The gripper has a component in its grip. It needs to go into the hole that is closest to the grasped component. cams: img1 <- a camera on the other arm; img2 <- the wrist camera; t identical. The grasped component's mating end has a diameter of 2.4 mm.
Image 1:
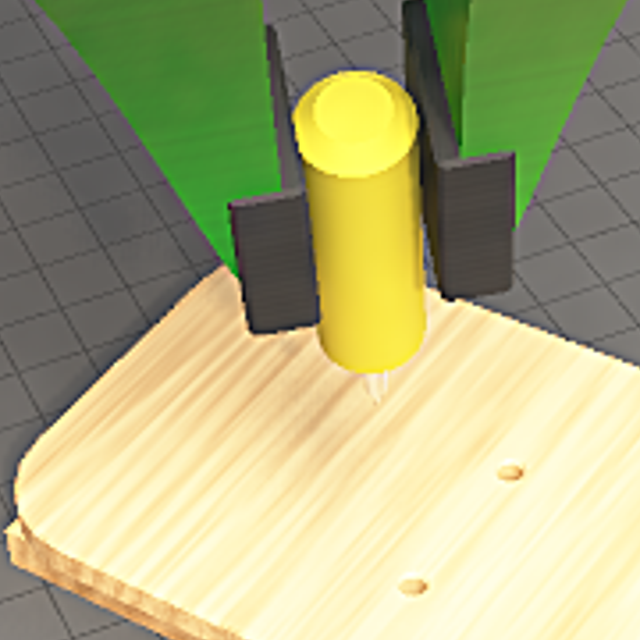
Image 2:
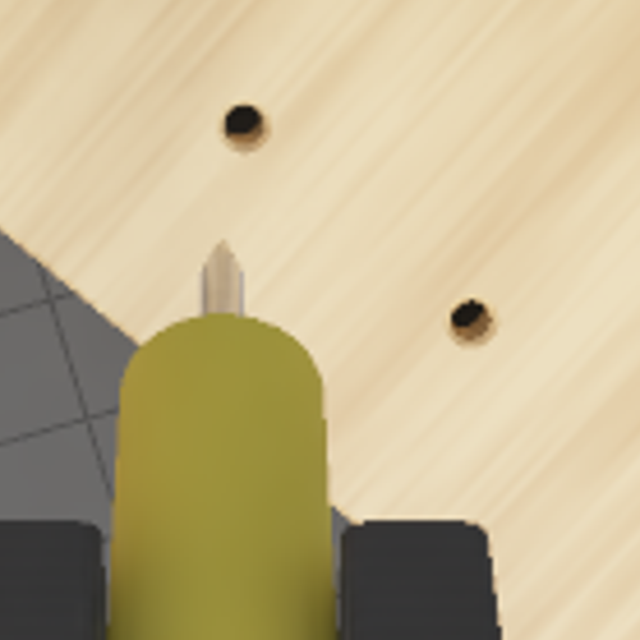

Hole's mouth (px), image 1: (413, 583)
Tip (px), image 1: (377, 401)
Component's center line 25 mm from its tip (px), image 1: (367, 276)
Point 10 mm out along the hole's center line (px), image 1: (411, 521)
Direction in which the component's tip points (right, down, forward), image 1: [0.10, 0.41, 0.91]
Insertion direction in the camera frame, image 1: [0.08, 0.69, 0.72]
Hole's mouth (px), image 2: (244, 125)
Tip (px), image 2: (222, 241)
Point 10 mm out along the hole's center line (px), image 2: (255, 154)
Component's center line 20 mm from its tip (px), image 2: (222, 447)
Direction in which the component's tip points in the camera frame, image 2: [0.00, -0.54, 0.84]
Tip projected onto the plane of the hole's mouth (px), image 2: (194, 143)
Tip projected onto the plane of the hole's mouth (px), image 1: (385, 595)

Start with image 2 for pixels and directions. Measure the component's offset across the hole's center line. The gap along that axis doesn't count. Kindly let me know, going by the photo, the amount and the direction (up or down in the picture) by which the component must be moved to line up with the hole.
Up, 1.2 mm

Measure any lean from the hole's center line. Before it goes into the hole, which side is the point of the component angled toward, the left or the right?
It's angled toward the right.

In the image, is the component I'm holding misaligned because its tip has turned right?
Yes

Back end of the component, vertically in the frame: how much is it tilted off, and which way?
19°, down

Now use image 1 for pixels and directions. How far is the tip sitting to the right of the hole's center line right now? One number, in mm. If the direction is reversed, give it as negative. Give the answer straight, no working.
-3.2

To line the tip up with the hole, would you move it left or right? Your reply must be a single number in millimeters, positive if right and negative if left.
3.2

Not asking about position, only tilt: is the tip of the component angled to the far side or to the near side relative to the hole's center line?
Far side
